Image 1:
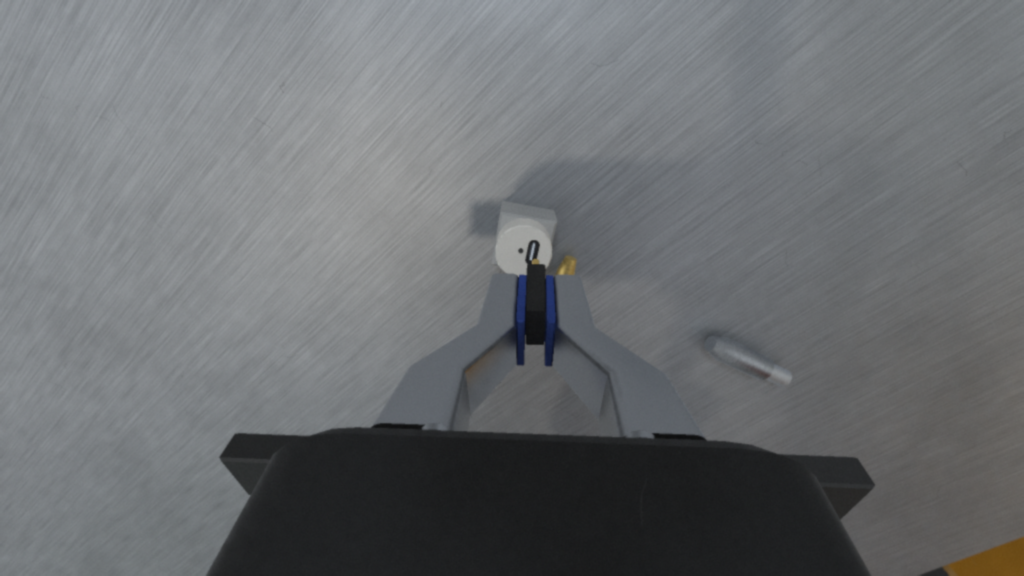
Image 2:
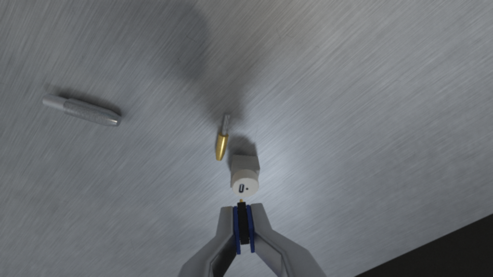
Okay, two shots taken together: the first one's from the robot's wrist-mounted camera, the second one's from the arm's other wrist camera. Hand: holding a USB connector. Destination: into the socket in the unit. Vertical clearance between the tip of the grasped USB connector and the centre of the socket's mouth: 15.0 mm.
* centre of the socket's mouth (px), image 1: (532, 252)
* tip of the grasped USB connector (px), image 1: (535, 268)
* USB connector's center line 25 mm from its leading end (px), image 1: (535, 318)
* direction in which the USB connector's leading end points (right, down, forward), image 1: [0.05, -0.60, 0.80]
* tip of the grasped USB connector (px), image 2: (241, 203)
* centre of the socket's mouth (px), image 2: (241, 188)
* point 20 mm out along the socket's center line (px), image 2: (242, 209)
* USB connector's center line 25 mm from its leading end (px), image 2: (243, 230)
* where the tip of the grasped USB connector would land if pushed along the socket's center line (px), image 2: (240, 188)
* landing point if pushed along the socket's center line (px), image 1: (534, 253)

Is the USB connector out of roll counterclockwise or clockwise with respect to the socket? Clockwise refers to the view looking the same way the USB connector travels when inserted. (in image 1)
counterclockwise

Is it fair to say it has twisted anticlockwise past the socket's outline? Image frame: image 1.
Yes

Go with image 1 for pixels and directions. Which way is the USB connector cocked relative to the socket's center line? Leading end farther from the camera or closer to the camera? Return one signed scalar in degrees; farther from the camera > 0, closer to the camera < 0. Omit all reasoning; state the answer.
-12

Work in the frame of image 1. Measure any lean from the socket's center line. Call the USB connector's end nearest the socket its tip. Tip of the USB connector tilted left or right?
Right

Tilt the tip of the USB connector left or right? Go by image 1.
Left

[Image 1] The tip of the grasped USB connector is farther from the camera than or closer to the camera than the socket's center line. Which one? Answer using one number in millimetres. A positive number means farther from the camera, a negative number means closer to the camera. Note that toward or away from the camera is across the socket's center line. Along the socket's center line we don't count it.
0.2

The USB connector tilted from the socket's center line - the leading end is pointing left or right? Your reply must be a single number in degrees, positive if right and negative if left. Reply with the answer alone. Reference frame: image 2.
-1
